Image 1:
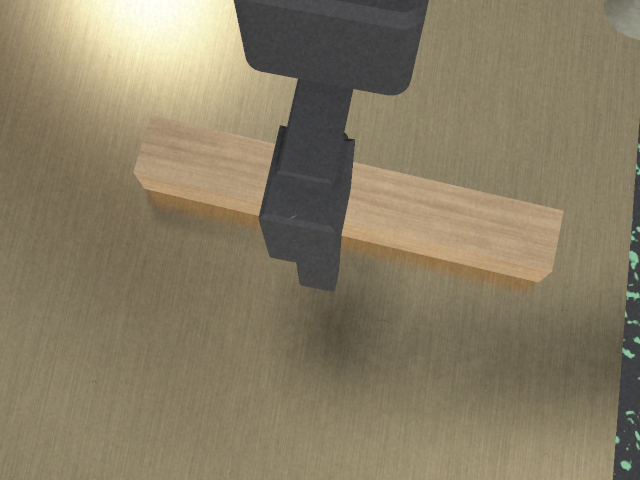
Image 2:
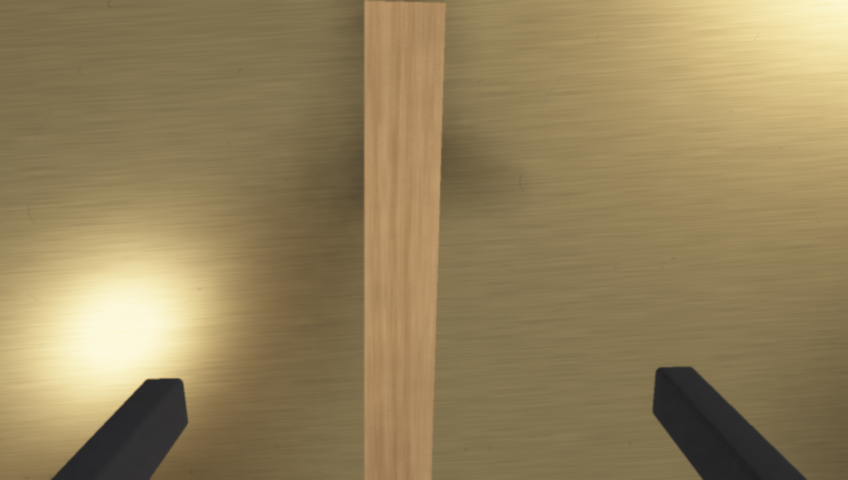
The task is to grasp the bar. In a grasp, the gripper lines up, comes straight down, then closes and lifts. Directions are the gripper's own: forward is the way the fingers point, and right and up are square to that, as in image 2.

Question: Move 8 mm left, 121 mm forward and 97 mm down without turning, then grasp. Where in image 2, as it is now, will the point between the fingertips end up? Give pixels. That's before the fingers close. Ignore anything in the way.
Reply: [404, 459]

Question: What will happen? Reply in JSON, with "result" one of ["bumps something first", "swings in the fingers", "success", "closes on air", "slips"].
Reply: {"result": "success"}

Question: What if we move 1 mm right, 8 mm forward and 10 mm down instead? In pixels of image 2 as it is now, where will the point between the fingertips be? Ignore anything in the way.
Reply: [424, 416]

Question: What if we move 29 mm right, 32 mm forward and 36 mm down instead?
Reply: [520, 452]
